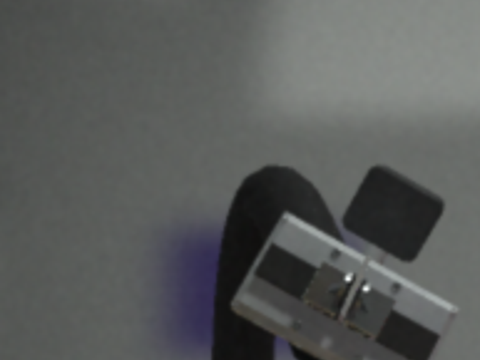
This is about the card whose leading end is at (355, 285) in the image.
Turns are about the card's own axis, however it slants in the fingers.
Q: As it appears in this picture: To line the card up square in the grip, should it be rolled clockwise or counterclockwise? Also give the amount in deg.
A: Clockwise, 5°
